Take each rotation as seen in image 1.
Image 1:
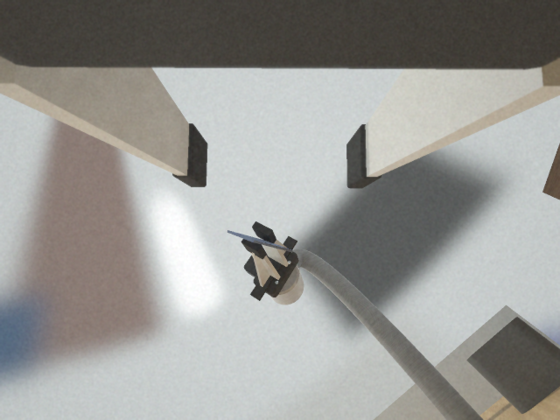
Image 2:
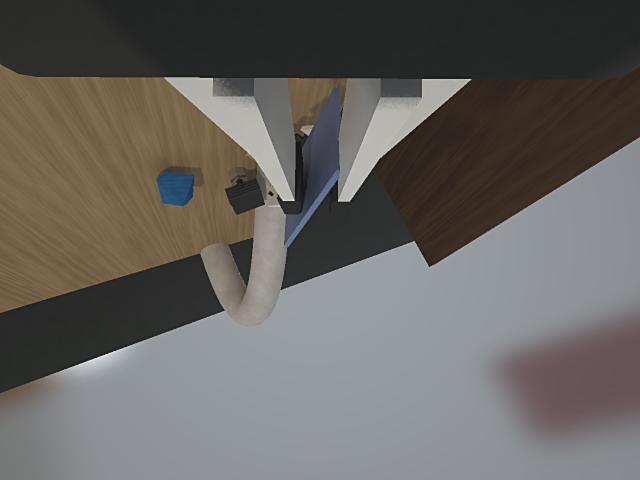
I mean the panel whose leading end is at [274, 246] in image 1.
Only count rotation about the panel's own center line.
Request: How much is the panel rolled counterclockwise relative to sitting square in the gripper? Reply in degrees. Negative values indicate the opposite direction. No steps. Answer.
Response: 23
